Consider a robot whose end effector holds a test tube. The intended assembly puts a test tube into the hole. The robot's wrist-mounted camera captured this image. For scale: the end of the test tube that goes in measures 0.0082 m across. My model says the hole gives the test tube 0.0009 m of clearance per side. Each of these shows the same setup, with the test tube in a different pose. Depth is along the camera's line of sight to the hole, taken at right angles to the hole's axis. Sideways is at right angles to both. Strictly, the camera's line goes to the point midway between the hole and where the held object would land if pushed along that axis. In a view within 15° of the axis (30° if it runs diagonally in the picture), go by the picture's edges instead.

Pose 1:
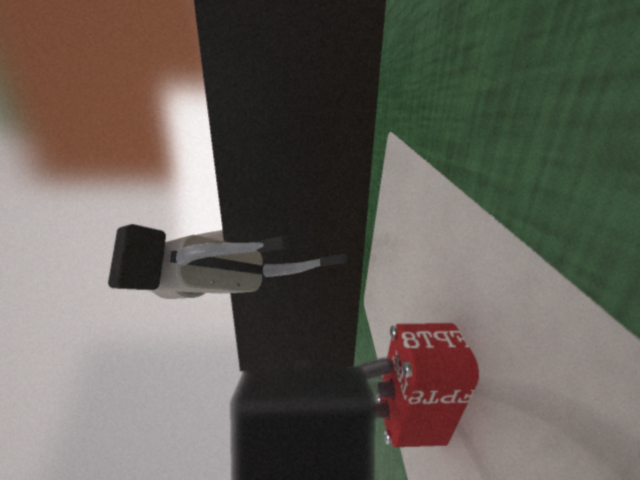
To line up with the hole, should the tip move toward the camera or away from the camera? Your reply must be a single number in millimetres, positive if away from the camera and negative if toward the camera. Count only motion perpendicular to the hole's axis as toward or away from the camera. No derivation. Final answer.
-2.3
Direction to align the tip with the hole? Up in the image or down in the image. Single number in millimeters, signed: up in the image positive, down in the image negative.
-1.0
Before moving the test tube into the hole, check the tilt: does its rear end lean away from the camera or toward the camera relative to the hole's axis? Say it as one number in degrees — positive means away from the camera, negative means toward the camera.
7
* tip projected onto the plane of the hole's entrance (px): [396, 363]
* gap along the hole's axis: 1.2 mm

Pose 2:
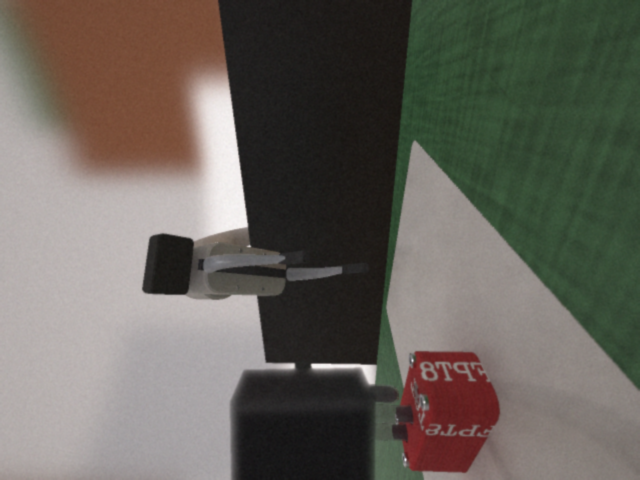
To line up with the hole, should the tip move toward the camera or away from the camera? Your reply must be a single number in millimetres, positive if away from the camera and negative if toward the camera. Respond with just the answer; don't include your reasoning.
1.2
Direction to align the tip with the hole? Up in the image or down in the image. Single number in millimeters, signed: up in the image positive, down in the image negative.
0.7
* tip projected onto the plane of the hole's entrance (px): [417, 395]
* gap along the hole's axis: 8.8 mm

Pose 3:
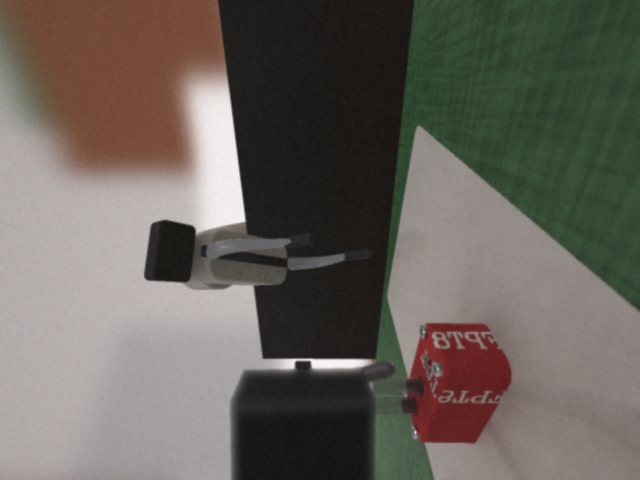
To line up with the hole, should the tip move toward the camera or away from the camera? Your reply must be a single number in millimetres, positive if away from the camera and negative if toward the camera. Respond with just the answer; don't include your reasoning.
5.0
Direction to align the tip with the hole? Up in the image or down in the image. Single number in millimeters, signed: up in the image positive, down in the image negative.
1.6
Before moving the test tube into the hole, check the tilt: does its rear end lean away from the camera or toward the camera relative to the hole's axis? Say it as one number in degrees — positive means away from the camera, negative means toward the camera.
10
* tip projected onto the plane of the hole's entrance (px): [431, 367]
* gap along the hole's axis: 17.1 mm

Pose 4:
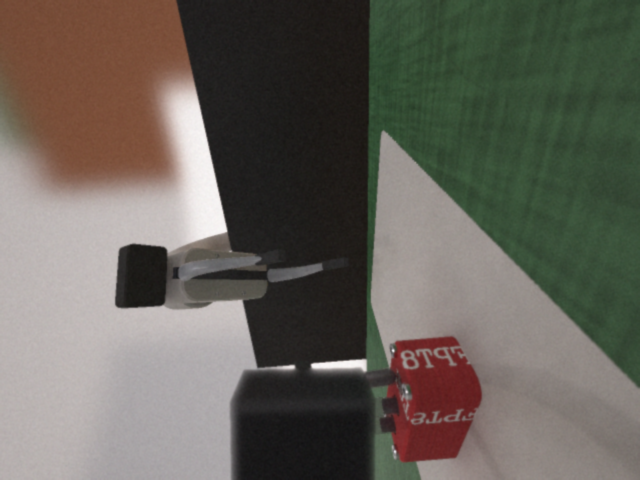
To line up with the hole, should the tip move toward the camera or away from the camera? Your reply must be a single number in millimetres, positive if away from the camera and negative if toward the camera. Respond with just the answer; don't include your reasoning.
-0.9
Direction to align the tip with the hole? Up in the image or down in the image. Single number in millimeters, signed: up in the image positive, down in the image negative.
-3.7
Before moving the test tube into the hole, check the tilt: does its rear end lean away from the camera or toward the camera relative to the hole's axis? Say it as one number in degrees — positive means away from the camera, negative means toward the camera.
4
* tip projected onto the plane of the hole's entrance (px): [397, 375]
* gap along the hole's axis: 0.2 mm

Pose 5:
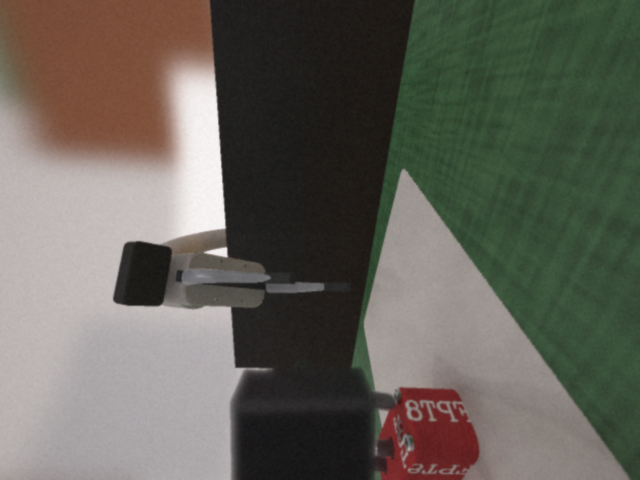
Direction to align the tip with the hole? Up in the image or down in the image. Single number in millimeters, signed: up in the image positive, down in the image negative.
-11.6
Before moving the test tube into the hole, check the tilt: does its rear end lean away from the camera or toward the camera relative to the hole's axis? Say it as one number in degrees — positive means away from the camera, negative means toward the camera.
-3
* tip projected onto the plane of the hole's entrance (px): [400, 403]
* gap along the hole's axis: 2.3 mm

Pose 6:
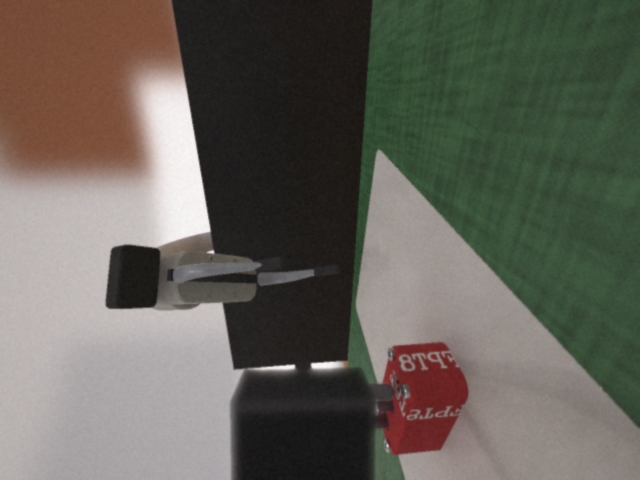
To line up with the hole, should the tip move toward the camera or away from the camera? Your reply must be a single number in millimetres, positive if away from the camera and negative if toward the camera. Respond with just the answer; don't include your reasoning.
5.2
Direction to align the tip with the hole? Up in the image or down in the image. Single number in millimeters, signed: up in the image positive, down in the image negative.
3.4
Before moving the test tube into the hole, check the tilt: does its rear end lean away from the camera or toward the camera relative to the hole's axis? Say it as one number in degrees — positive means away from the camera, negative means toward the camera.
-6
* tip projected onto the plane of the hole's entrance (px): [400, 391]
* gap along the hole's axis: 3.1 mm

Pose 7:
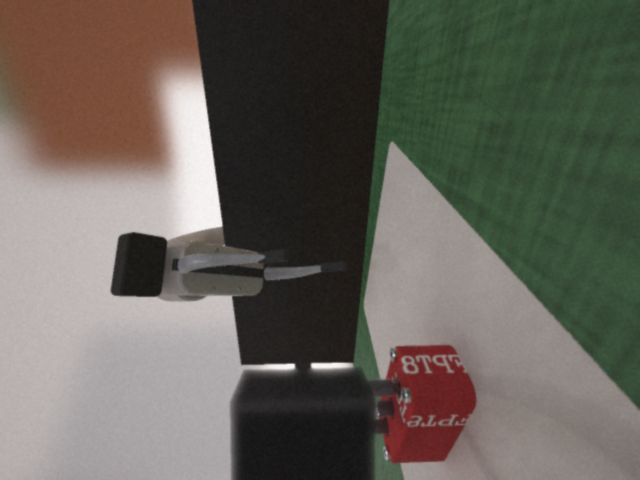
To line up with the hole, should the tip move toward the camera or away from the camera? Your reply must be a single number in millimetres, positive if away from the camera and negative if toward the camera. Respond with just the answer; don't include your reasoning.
0.0
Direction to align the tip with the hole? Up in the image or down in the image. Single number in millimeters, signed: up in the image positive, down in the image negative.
0.0
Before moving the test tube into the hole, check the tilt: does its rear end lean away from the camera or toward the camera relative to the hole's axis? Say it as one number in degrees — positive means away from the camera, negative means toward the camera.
0
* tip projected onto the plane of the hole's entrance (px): [397, 387]
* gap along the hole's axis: 0.1 mm

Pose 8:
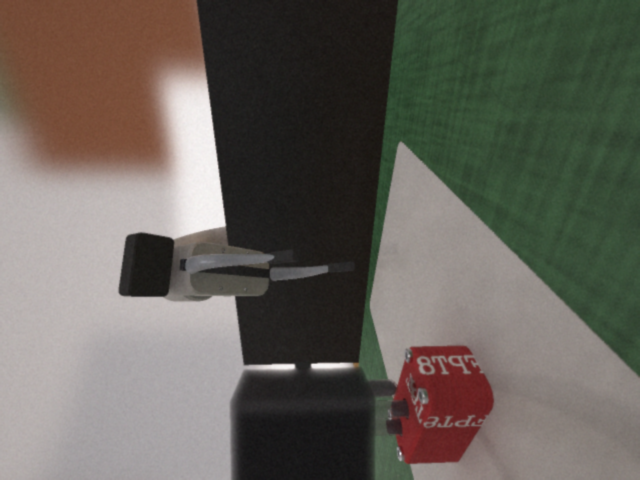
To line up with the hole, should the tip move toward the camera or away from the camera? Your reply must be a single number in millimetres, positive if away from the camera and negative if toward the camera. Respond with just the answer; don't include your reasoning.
-0.1
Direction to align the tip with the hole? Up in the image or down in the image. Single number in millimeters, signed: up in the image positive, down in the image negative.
-0.2
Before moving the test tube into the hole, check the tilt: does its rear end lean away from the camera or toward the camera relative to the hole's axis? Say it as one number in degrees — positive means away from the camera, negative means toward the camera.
0
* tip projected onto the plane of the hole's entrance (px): [412, 387]
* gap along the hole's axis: 7.6 mm
